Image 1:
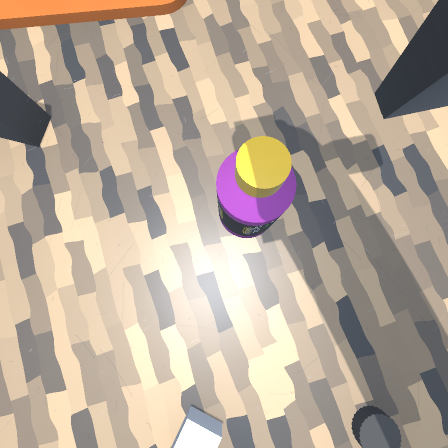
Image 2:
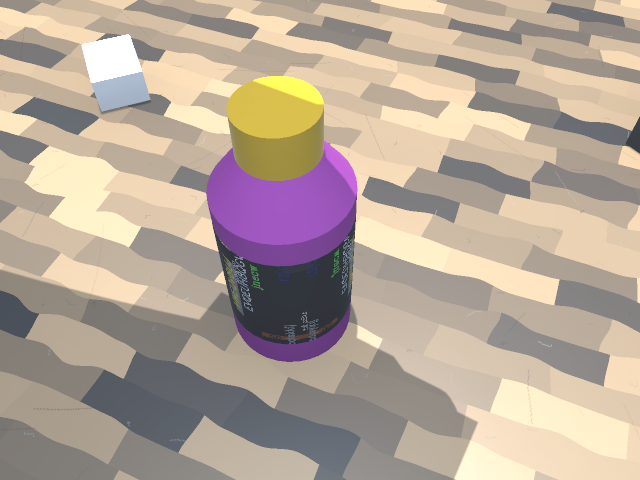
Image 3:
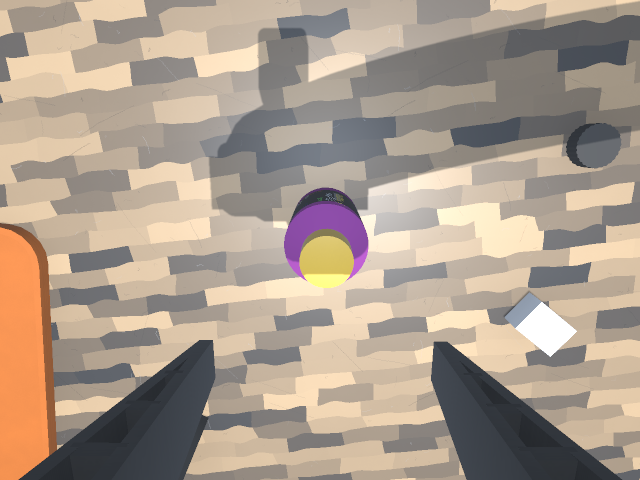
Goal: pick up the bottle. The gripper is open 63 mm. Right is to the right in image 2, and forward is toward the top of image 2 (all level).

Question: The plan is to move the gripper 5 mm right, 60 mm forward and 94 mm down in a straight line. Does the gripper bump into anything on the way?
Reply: No
